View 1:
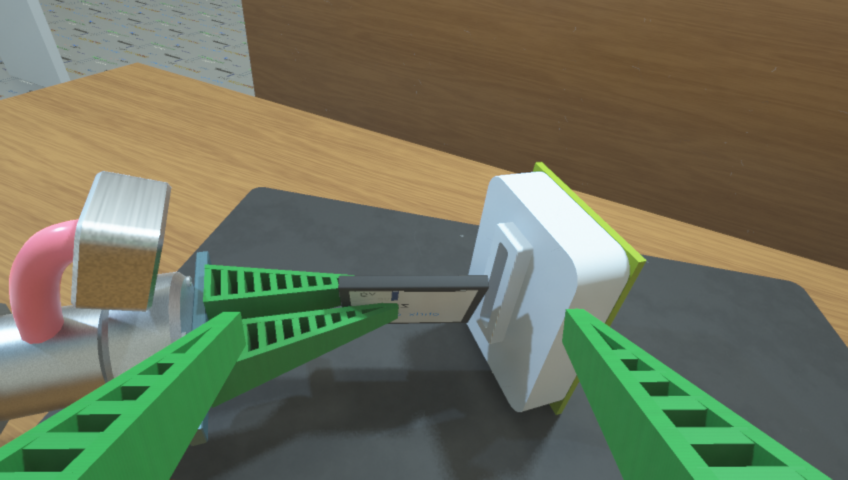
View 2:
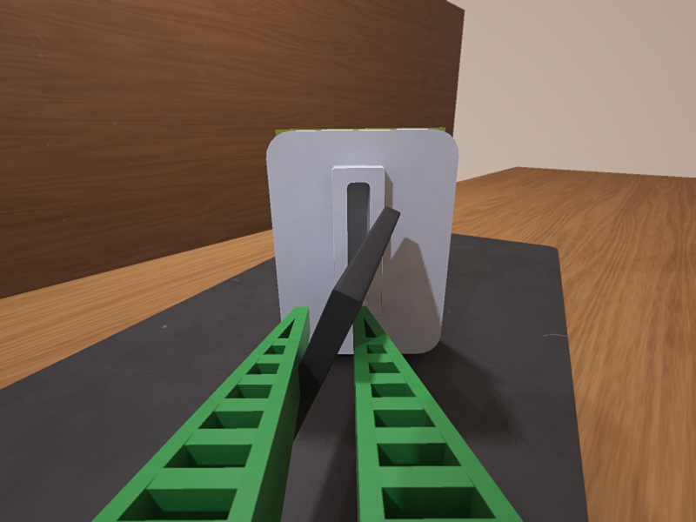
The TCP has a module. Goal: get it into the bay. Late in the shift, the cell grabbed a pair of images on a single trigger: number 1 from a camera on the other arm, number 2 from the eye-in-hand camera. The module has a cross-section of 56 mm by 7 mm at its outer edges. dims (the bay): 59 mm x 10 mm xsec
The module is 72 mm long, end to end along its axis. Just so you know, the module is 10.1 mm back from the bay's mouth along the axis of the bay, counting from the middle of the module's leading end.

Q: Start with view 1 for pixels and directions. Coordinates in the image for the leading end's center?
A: x=476, y=301
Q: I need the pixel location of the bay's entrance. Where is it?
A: x=492, y=287
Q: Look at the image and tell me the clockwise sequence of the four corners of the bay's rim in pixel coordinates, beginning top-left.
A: x=499, y=240, x=508, y=252, x=486, y=329, x=479, y=316
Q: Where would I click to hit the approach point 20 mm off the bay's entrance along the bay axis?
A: x=459, y=294
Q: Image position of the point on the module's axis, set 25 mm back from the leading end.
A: x=431, y=301
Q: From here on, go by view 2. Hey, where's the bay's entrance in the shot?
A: x=358, y=247
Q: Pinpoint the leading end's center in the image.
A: x=366, y=265
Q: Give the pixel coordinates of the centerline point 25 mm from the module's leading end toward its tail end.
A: x=352, y=292
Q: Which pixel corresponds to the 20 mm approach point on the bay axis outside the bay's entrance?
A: x=359, y=264
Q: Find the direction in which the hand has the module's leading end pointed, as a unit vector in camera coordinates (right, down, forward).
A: [0.25, -0.37, 0.90]
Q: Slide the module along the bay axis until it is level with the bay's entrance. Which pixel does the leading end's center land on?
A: x=365, y=257
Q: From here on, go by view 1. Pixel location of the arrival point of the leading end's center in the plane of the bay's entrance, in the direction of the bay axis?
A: x=493, y=297
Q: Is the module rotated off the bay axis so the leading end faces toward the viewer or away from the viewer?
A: Toward
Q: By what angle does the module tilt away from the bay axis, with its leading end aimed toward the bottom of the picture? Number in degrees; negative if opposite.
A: 10.1
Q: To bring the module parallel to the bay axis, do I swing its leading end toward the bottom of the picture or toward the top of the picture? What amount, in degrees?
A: 10.1° up
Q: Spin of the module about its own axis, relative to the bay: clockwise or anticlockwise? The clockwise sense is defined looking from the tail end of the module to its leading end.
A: Clockwise
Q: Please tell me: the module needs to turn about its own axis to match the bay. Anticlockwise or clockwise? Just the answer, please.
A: Anticlockwise
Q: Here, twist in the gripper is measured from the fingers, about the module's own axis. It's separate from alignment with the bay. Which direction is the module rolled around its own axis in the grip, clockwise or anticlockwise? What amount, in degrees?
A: 22.5° clockwise
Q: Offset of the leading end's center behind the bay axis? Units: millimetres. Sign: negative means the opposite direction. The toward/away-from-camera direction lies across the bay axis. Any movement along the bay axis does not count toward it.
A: 1.6
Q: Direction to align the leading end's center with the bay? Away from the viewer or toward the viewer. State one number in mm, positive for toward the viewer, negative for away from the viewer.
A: 1.6
